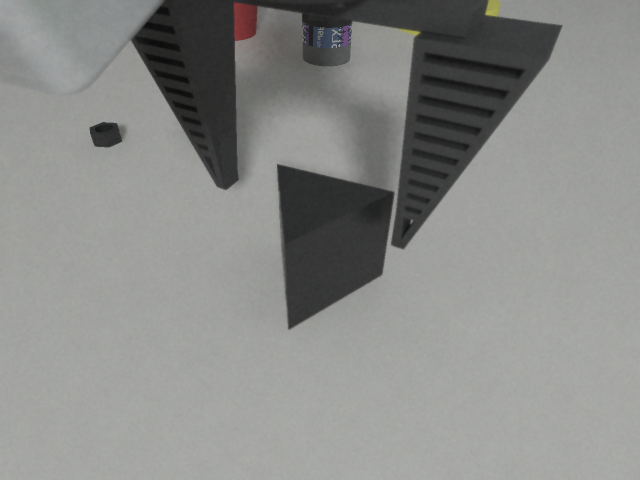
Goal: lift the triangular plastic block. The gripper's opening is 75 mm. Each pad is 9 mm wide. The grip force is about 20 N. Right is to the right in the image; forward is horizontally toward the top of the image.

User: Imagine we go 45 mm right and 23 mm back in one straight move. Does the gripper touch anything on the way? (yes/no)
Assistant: yes
